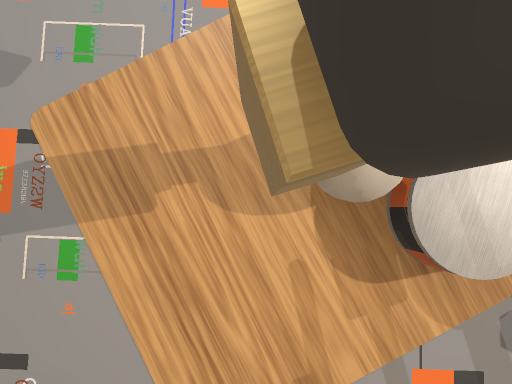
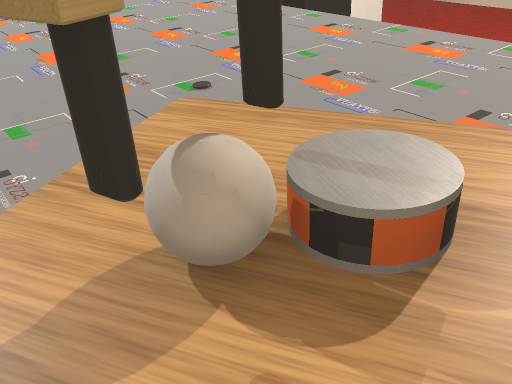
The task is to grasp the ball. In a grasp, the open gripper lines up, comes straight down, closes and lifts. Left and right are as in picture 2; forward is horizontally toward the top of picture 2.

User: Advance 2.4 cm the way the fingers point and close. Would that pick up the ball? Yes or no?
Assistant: Yes
